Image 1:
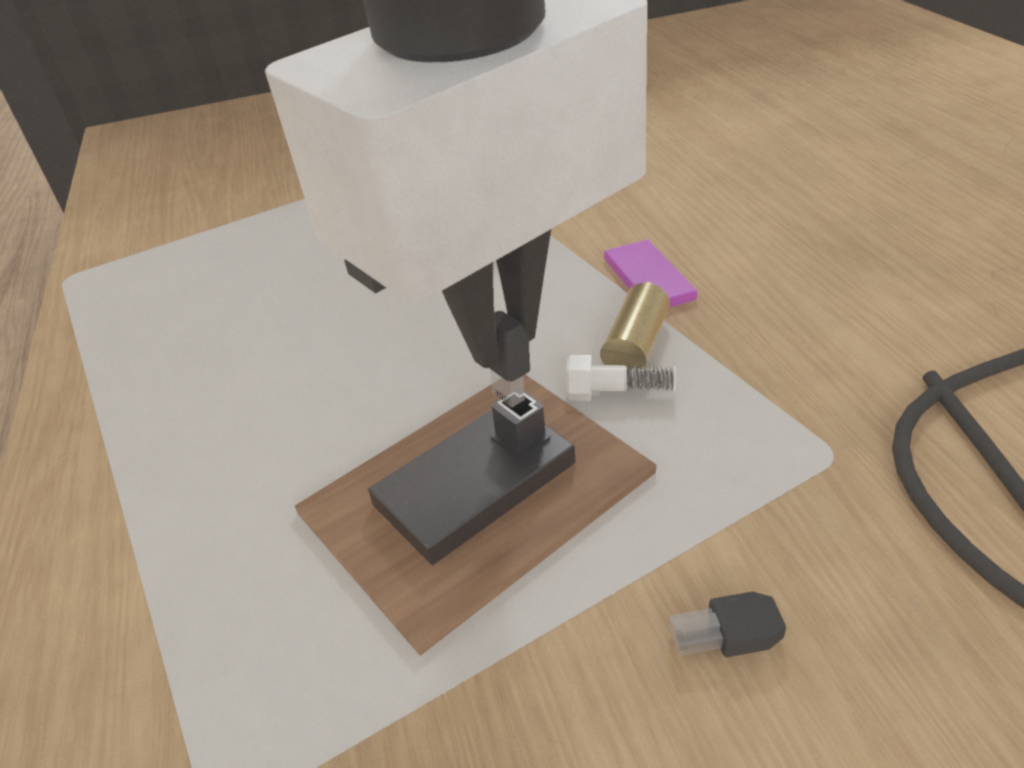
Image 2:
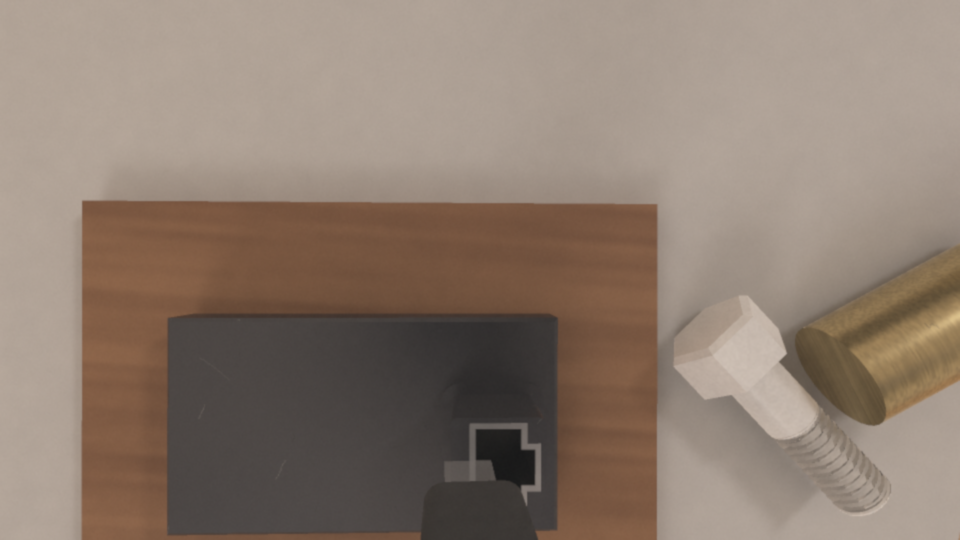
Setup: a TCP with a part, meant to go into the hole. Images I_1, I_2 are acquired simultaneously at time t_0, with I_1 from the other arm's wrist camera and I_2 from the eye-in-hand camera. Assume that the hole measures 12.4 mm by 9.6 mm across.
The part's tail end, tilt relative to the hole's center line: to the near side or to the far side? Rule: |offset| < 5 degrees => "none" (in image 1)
none

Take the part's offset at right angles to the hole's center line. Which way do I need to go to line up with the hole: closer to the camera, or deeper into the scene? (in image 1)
Deeper into the scene.

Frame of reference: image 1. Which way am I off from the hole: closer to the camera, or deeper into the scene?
Closer to the camera.

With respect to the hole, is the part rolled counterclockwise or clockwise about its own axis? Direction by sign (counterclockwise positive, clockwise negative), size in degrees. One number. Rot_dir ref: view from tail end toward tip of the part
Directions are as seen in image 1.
0

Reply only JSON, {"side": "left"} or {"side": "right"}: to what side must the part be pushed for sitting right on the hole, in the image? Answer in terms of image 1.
{"side": "right"}

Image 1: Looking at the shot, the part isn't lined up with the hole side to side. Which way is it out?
Left

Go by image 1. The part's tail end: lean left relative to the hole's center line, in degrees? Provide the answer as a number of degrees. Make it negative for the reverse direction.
-2

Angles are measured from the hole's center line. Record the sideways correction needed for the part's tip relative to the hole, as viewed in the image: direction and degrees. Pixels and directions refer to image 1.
Right, 2°

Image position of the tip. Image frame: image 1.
[508, 396]

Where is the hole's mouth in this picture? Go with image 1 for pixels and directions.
[517, 405]

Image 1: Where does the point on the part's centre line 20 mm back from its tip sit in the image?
[505, 356]

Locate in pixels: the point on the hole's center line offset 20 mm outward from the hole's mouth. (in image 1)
[513, 367]

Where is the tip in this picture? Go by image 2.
[467, 500]

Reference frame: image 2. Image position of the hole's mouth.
[498, 467]

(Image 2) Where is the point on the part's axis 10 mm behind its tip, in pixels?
[471, 536]

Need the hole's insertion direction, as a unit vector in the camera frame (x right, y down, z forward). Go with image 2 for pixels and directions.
[-0.03, 0.00, 1.00]

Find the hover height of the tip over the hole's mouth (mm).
8.8

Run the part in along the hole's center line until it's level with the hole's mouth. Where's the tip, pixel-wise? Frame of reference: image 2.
[467, 476]

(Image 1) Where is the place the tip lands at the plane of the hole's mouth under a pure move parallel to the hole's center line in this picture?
[510, 413]

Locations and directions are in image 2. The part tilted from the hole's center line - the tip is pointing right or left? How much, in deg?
2 degrees left
